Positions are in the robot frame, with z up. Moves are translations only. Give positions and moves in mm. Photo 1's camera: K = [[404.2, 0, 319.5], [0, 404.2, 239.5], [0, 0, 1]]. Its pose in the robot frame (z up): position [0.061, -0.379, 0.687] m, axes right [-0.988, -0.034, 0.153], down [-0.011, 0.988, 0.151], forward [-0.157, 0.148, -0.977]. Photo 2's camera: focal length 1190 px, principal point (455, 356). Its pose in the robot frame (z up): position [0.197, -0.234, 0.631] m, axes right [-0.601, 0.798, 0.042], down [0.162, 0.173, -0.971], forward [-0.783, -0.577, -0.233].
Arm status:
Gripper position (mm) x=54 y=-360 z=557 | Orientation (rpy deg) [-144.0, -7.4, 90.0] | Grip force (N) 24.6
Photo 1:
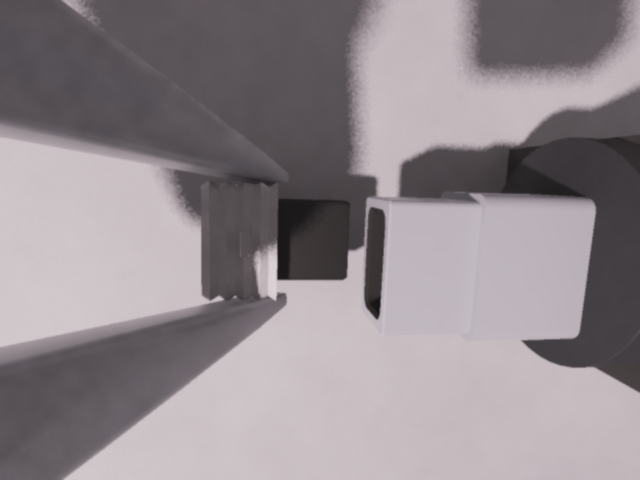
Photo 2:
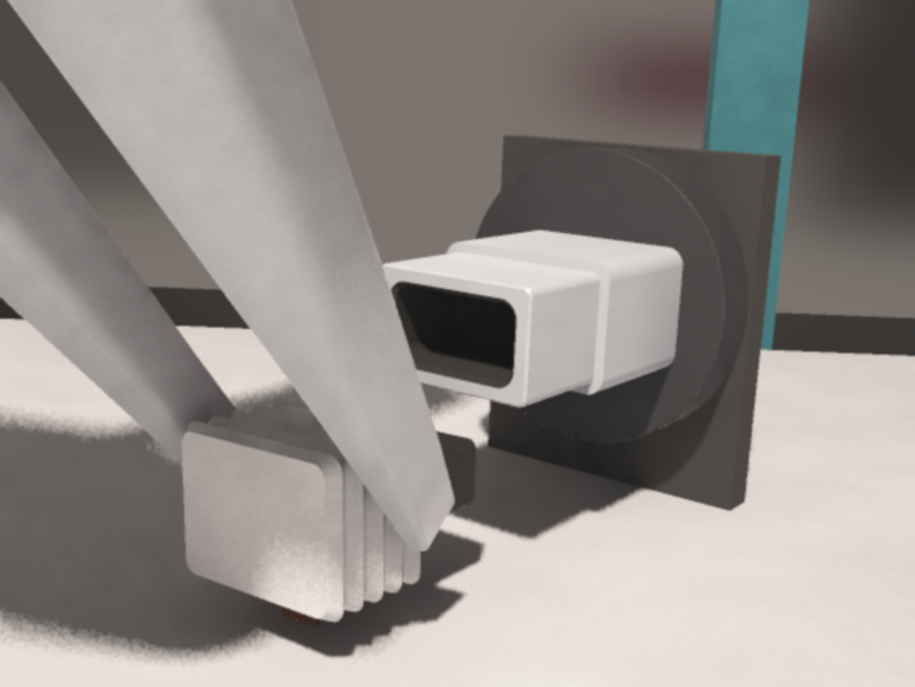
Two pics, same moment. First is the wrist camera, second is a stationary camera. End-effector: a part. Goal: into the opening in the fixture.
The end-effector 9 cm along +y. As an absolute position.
x=54 y=-270 z=557
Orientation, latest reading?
[-144.0, -7.4, 90.0]
